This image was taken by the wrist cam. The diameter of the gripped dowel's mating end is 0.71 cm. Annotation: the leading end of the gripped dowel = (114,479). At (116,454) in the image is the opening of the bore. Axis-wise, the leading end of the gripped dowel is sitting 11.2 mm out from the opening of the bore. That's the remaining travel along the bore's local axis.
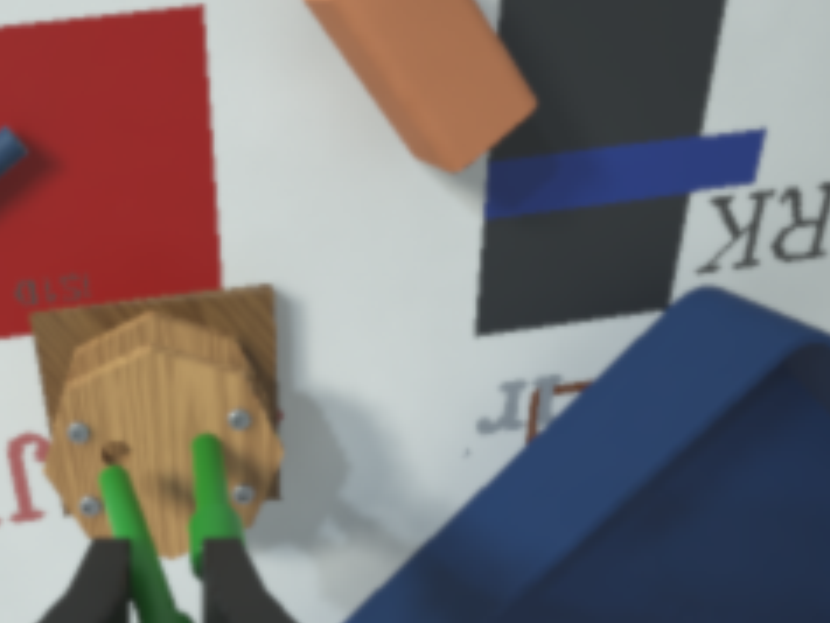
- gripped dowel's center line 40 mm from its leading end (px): (148,587)
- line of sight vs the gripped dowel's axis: 30°
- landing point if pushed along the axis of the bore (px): (116,454)
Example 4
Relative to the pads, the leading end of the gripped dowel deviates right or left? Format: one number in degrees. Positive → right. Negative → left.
-12
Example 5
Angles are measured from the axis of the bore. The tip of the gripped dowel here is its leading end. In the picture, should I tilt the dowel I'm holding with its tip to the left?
No
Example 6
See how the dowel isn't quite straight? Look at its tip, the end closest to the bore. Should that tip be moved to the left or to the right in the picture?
Right
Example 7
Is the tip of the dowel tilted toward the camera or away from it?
away
